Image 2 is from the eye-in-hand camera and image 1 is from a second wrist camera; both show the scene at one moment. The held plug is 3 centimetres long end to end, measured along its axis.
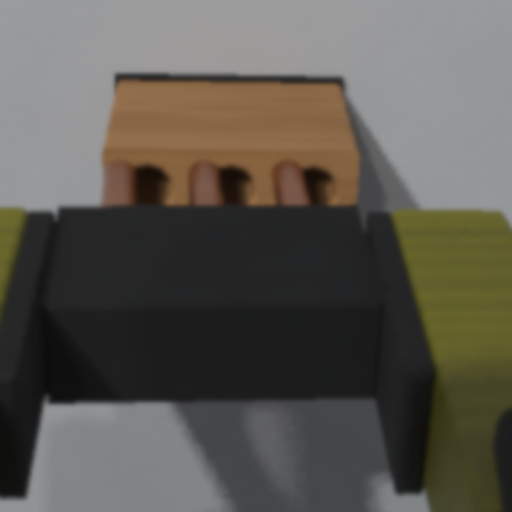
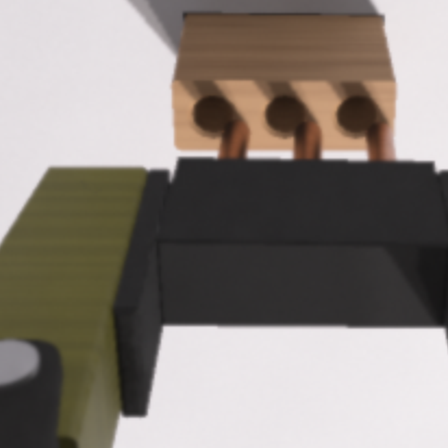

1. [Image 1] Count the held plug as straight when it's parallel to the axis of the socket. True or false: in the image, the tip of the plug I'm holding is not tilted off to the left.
False
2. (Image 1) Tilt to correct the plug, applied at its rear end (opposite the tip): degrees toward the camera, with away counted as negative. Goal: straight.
3°
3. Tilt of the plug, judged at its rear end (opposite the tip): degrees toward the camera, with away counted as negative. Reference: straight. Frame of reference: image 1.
-3°
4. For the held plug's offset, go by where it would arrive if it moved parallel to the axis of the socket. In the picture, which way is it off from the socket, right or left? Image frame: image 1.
left
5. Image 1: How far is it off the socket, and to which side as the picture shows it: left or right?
3 mm to the left
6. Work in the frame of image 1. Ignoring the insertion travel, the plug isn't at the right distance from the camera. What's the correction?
Move it farther from the camera.
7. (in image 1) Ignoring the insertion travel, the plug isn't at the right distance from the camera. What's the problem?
It's too close to the camera.
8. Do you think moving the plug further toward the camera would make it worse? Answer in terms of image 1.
Yes
